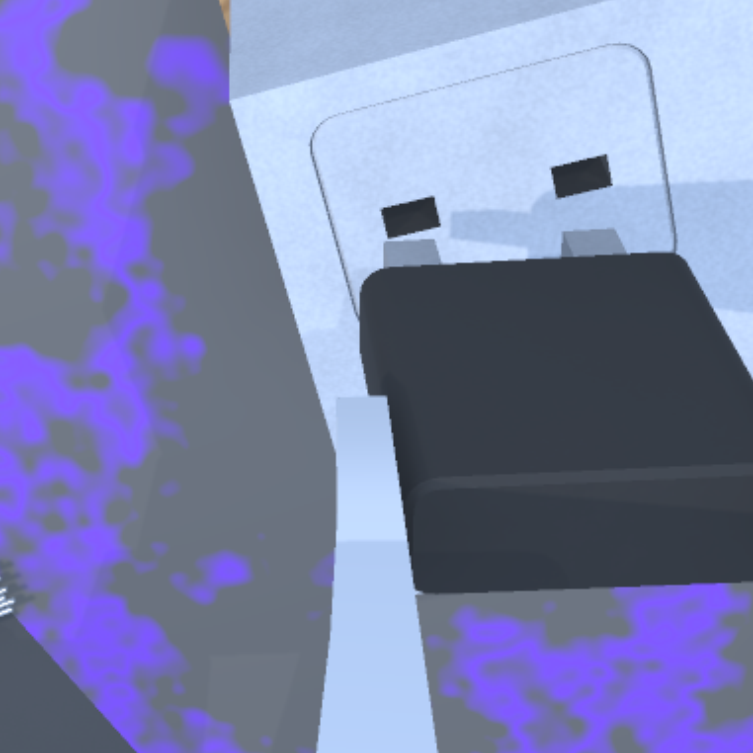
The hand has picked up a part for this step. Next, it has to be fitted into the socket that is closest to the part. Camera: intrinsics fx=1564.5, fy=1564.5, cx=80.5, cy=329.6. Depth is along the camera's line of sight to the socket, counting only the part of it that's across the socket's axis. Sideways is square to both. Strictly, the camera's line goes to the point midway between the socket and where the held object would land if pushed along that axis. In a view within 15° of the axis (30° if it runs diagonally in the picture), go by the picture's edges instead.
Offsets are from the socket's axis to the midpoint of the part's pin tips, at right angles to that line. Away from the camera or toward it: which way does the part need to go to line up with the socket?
toward

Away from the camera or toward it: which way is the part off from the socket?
away

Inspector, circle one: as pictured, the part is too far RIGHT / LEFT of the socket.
Left

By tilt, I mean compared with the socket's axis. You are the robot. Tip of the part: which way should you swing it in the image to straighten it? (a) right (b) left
a

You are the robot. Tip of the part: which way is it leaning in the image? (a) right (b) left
b

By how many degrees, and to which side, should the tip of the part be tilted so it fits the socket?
2° to the right

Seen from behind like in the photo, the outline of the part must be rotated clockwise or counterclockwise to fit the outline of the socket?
counterclockwise

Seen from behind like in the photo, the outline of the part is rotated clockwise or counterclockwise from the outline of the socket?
clockwise
